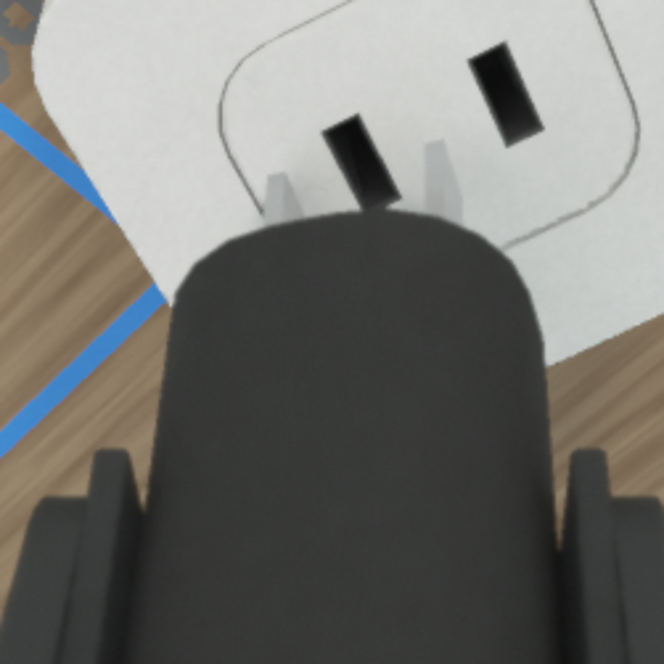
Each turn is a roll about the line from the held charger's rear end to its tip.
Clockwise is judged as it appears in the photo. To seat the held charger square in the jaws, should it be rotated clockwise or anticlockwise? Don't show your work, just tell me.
clockwise
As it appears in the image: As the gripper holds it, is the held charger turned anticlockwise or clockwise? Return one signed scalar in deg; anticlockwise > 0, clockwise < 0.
15
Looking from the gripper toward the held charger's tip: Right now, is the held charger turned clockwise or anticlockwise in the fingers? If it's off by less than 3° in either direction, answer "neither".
anticlockwise
